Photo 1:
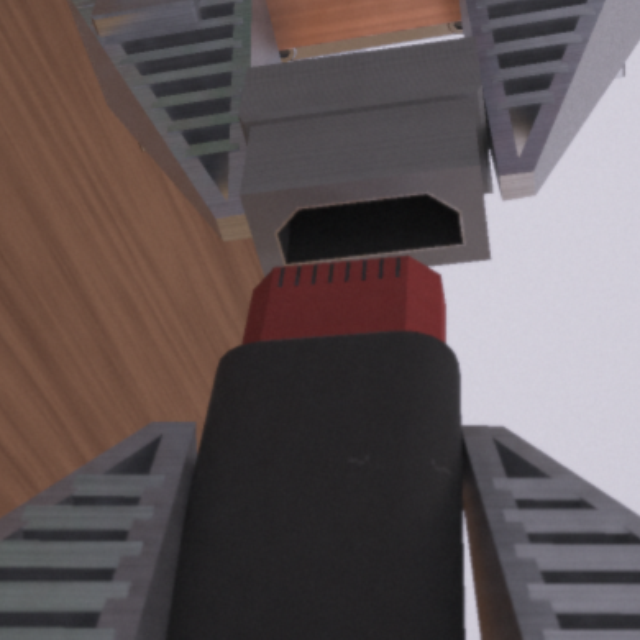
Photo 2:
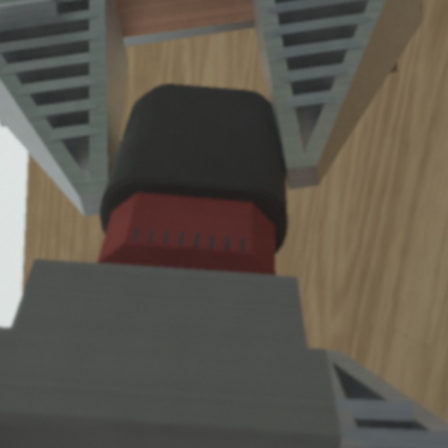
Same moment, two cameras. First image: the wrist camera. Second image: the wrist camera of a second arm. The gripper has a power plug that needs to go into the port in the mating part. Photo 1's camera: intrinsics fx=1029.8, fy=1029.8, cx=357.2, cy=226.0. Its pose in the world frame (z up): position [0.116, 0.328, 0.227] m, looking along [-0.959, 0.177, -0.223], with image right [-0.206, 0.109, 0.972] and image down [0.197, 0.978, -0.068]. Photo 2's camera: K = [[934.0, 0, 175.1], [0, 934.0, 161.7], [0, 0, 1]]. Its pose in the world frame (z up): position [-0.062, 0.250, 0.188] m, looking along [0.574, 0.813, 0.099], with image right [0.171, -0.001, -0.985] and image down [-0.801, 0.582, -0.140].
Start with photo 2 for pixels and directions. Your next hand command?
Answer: Tilt the power plug's back end 2° left, pivoting on its tip. Shift the power plug 2.5 mm left. Then guide it straight in.
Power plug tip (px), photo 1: x=347, y=286
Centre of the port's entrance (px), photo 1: x=368, y=228
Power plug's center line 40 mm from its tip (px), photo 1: x=316, y=579
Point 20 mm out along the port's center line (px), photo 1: x=366, y=340
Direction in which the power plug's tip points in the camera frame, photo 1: [0.06, -0.64, 0.77]
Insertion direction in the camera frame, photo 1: [0.02, -0.65, 0.76]
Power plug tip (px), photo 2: x=185, y=276
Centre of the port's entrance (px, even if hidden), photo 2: x=162, y=324
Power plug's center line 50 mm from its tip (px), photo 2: x=206, y=125
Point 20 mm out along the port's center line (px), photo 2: x=169, y=242
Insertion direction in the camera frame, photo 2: [-0.04, 0.42, -0.91]
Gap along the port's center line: 10.9 mm
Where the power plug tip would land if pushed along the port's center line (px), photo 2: x=182, y=324
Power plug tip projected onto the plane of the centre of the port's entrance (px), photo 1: x=349, y=228
